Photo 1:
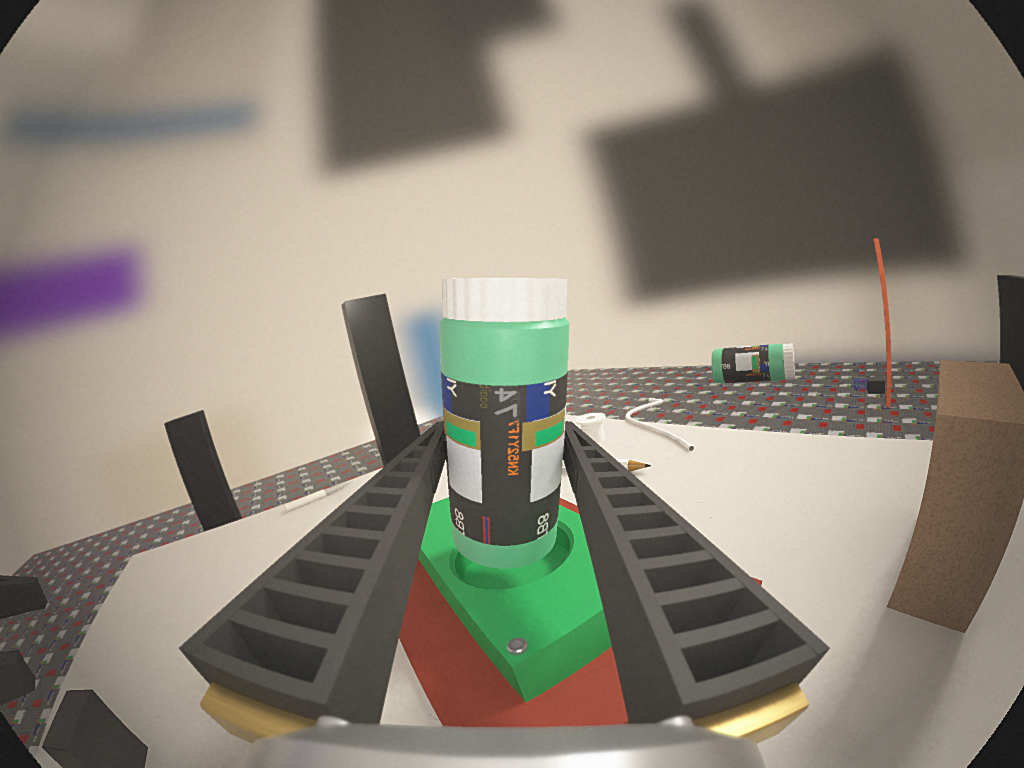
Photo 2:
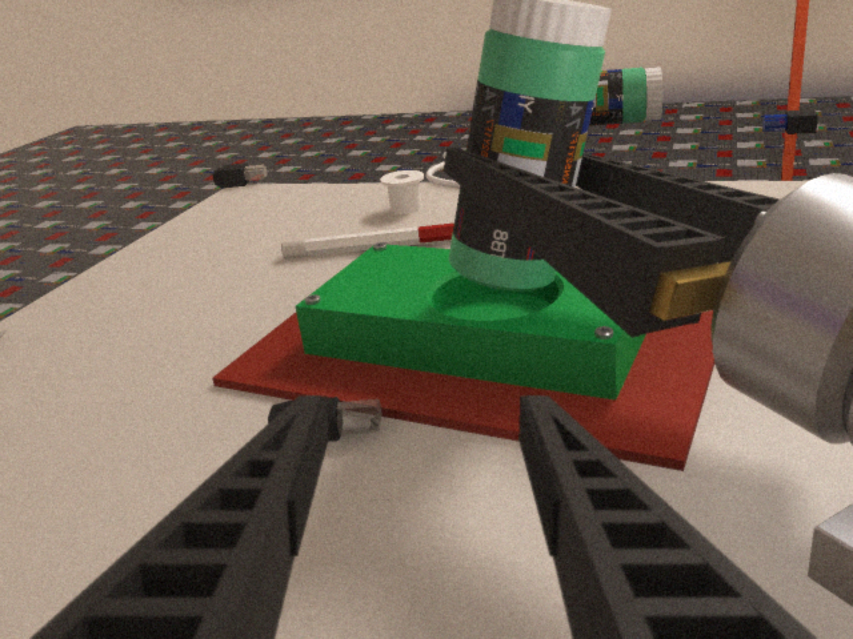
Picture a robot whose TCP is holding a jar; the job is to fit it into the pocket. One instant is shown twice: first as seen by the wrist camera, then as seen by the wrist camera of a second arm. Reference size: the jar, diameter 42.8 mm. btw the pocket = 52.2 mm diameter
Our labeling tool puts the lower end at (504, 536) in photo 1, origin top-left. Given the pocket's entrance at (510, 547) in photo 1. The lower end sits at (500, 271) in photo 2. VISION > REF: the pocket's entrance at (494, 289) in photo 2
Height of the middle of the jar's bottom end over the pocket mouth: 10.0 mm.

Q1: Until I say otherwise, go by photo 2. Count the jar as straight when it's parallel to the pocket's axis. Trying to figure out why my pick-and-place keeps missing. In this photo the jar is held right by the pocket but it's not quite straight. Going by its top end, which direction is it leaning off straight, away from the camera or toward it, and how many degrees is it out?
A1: Away from the camera, 2°

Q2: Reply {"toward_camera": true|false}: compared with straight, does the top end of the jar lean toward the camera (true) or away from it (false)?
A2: {"toward_camera": false}

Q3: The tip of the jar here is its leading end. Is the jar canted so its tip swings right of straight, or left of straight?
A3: Left

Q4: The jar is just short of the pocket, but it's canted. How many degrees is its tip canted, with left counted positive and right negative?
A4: +14°

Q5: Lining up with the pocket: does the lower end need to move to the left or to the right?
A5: Left

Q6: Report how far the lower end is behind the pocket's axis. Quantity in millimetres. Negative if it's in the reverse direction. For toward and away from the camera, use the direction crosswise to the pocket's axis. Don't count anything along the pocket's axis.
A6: -5

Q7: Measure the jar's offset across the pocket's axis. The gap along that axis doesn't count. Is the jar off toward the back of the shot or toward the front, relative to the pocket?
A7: Toward the front

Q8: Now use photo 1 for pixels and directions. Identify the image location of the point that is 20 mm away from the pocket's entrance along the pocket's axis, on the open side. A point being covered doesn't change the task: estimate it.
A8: (500, 510)

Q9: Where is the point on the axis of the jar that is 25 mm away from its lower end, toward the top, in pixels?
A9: (504, 487)

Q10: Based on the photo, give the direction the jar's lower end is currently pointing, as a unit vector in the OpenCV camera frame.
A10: [0.00, 0.96, 0.28]

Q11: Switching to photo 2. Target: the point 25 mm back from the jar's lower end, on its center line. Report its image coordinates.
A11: (512, 211)

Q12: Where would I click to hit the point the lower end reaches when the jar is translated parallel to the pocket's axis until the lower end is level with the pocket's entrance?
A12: (502, 293)

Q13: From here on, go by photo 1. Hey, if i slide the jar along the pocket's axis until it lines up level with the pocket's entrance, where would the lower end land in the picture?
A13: (509, 555)

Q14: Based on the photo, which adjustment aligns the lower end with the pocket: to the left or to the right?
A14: Right
